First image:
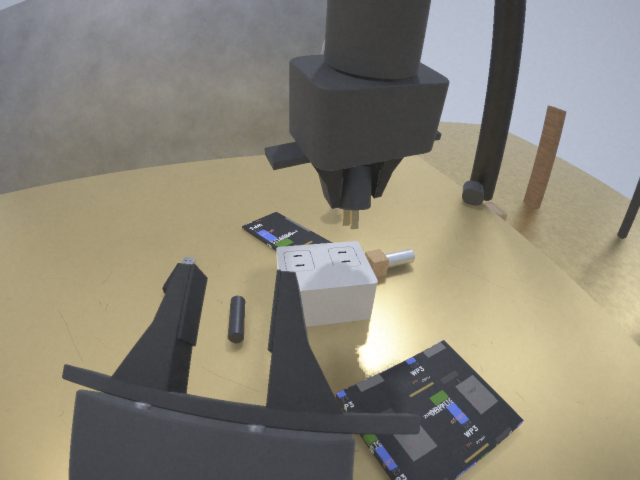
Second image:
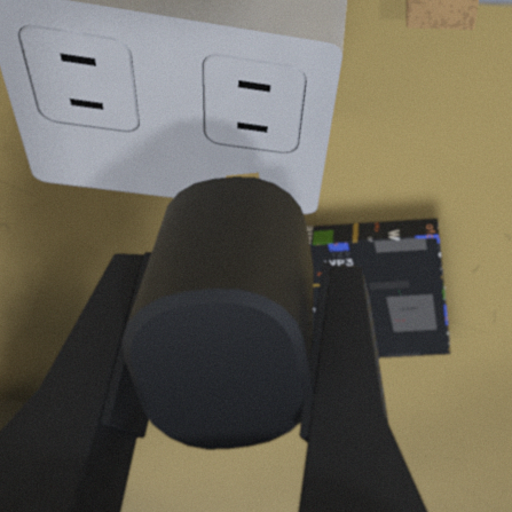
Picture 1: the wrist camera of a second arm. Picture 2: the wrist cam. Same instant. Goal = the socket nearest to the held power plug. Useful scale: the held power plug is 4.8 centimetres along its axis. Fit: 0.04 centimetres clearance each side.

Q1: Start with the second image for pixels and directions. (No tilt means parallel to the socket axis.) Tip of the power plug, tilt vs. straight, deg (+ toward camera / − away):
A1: -19°
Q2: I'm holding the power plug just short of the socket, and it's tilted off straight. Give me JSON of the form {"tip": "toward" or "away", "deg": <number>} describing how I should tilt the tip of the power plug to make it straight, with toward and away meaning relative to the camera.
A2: {"tip": "toward", "deg": 19}
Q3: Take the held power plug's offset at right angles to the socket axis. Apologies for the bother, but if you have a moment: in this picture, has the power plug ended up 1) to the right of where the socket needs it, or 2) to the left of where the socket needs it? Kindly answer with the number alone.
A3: 1
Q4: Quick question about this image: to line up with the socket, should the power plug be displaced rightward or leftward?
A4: It should be displaced leftward.
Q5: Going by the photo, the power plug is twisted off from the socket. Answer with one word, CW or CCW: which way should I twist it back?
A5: CW
